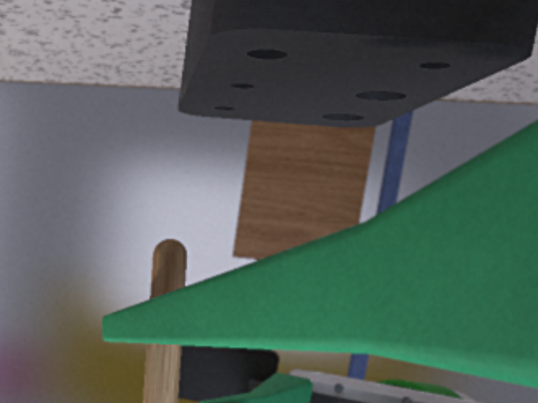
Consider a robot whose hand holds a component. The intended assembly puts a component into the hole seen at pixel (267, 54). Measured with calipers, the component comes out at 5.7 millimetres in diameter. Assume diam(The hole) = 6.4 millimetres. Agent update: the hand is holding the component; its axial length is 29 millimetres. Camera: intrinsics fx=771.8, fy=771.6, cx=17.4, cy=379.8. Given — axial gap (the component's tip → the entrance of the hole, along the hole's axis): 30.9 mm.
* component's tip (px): (170, 239)
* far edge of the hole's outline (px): (265, 59)
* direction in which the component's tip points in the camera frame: [0.05, -0.99, -0.09]
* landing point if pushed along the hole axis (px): (196, 41)
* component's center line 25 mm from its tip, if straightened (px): (151, 385)
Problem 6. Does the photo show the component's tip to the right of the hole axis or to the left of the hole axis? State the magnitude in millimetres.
left, 11.3 mm
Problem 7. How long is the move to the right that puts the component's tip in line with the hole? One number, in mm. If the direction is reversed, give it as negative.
11.3
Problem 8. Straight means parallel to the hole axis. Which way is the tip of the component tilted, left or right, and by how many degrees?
Left, 4 degrees
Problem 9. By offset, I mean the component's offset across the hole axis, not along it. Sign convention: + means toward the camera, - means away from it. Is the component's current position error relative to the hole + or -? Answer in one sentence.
The error is +.
